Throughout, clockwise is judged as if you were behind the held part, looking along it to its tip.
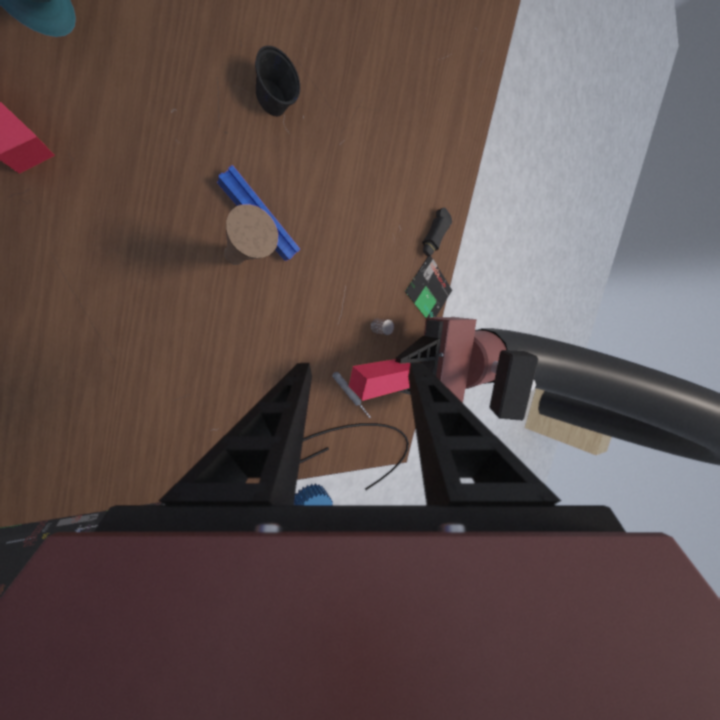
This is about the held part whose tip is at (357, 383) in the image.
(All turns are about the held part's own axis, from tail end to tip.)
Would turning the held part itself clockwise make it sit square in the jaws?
Yes
